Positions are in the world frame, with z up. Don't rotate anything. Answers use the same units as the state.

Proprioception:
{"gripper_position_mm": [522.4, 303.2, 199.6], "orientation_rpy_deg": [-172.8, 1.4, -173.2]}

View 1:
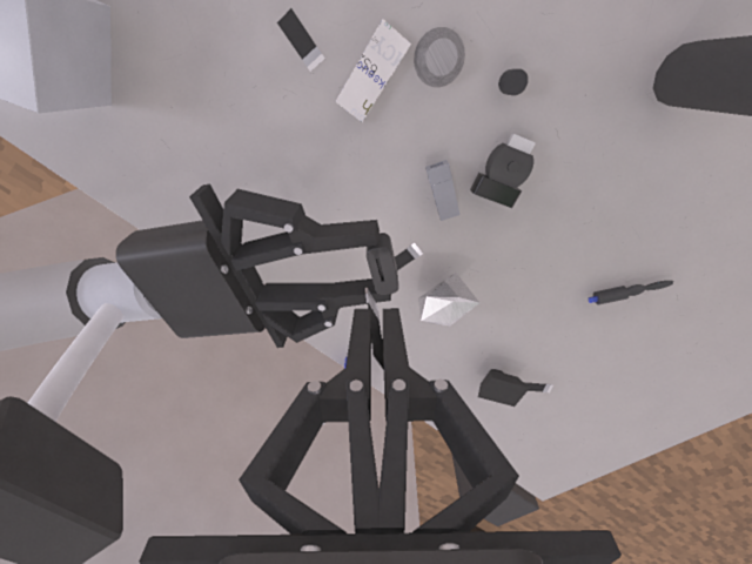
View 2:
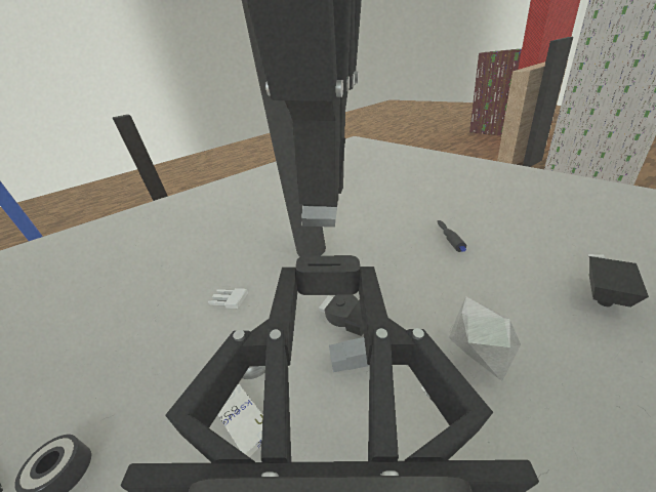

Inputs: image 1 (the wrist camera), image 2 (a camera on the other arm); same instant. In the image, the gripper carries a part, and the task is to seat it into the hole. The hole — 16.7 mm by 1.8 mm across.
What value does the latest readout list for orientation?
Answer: [-172.8, 1.4, -173.2]
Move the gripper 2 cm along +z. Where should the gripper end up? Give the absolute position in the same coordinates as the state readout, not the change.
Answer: [522.4, 303.2, 219.6]
